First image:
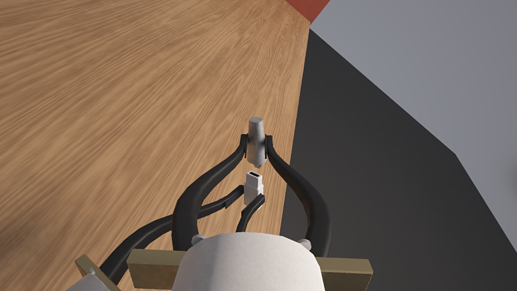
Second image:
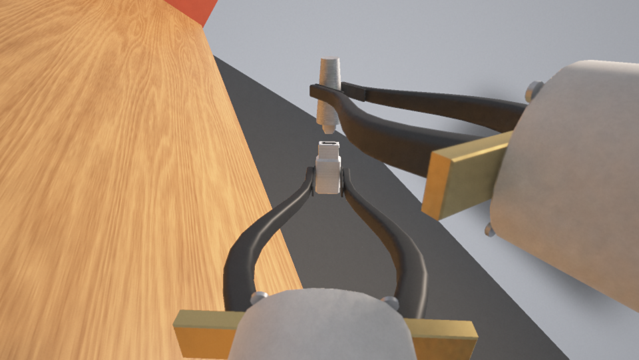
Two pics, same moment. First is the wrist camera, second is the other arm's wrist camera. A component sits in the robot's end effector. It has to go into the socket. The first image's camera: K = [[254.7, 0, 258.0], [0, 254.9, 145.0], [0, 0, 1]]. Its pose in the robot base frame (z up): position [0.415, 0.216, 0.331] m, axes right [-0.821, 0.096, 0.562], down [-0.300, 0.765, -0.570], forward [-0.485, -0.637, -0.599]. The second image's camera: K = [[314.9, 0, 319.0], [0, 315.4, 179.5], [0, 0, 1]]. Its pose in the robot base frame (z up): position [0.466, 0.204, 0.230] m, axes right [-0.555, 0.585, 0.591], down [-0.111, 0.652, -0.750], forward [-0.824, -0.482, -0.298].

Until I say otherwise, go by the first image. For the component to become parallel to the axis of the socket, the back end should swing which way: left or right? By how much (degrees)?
4° right
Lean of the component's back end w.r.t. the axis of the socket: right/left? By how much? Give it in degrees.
4° left
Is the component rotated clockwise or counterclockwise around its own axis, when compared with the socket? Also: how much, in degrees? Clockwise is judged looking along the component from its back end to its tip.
Can't tell exactly from this view: somewhere between 12° clockwise and 16° counterclockwise. I'd look again from closer, or from another side.
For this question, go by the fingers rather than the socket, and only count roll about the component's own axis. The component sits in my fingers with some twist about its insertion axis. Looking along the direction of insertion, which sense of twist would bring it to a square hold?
Counterclockwise
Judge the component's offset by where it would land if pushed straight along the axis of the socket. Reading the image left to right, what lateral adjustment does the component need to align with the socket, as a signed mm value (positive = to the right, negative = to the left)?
-2.0 mm
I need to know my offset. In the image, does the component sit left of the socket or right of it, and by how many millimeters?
Right of it, 2.0 mm
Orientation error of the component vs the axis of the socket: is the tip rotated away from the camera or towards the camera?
away
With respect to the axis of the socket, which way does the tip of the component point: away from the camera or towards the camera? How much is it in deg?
4° away
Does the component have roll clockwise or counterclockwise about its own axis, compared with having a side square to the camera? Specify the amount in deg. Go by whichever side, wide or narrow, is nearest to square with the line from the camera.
Unclear from this view: somewhere between 44° clockwise and 4° clockwise. I'd look again from closer, or from another side.
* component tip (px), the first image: (257, 167)
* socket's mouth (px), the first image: (254, 174)
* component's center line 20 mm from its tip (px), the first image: (256, 146)
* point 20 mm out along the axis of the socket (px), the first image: (255, 152)
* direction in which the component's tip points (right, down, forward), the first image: [0.02, 0.84, 0.54]
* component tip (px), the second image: (329, 133)
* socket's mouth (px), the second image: (328, 143)
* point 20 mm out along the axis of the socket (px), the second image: (329, 109)
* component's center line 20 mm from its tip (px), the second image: (329, 100)
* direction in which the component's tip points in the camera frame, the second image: [0.01, 0.85, 0.52]
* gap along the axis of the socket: 4.8 mm
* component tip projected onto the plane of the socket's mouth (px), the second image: (329, 141)
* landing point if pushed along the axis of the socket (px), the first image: (256, 172)
